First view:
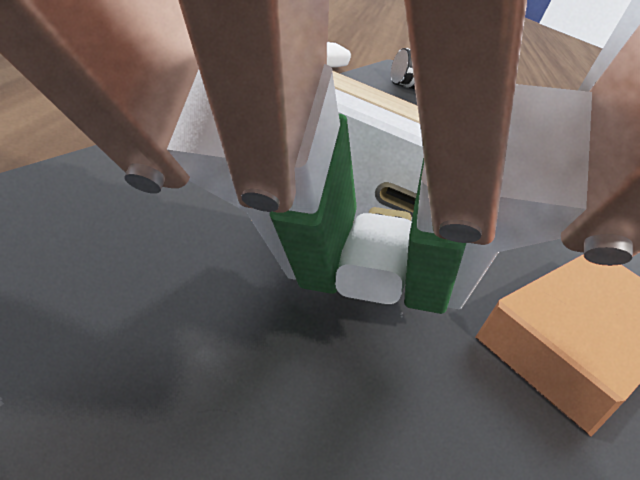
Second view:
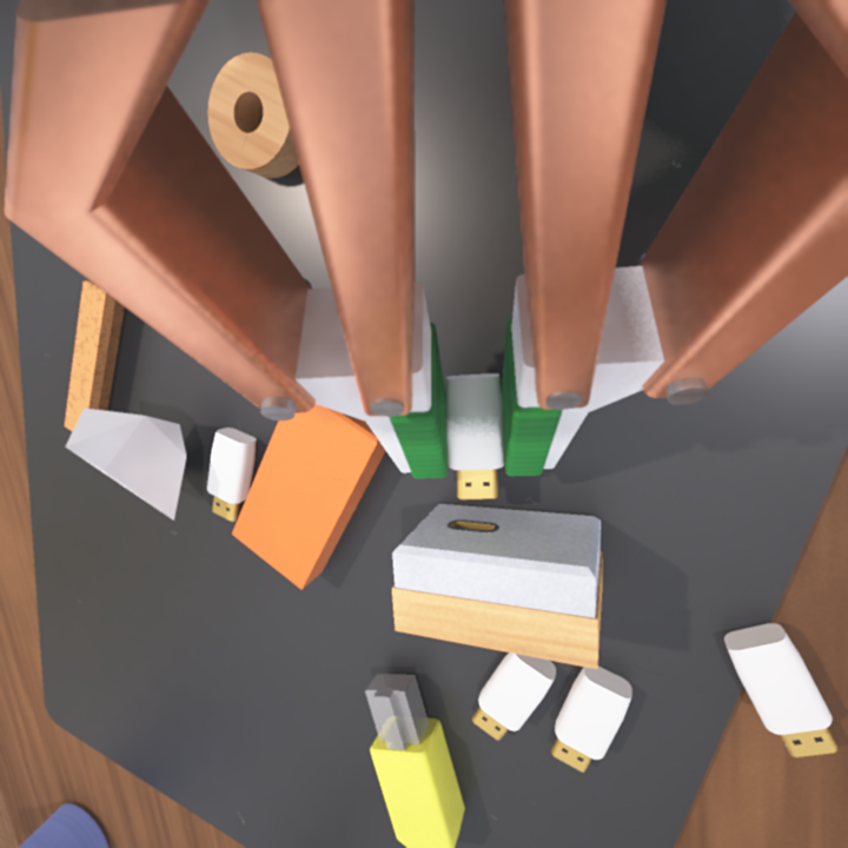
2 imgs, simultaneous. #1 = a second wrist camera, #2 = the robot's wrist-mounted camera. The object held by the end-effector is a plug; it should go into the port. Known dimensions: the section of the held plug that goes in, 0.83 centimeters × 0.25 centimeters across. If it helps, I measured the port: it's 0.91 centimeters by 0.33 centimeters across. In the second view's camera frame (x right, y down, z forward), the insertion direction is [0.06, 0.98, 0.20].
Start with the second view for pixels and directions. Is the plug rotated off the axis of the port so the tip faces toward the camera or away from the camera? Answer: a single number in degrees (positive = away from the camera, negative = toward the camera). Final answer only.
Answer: 0

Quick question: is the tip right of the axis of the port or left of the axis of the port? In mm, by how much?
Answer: right, 1.3 mm

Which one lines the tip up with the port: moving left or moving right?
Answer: left

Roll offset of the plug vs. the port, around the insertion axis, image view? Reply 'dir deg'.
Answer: ccw 16

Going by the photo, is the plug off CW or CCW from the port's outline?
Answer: It's off 16° CCW.

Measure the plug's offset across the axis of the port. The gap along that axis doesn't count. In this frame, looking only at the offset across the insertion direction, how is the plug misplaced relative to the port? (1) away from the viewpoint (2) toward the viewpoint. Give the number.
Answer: 1

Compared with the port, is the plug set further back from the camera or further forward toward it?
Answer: Further back
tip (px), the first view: (390, 214)
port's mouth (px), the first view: (401, 199)
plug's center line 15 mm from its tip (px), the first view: (378, 252)
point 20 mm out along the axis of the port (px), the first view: (386, 247)
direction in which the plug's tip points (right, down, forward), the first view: [0.24, -0.47, 0.85]
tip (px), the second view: (477, 497)
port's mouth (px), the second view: (472, 526)
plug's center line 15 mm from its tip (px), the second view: (474, 426)
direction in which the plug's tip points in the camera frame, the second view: [0.07, 0.98, 0.20]
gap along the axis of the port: 6.0 mm
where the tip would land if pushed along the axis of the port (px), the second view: (479, 524)
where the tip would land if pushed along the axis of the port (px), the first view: (394, 201)
